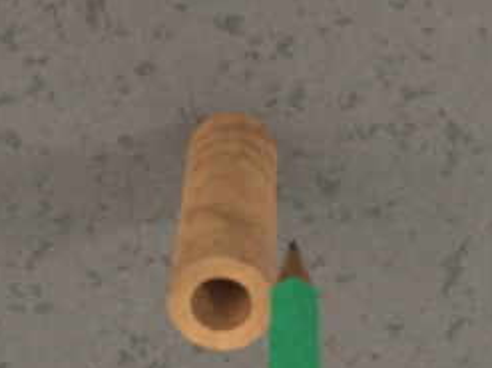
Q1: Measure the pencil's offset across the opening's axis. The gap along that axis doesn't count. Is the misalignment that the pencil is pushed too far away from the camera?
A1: No
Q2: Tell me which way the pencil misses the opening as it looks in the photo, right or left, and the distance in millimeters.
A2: Right, 10.2 millimeters
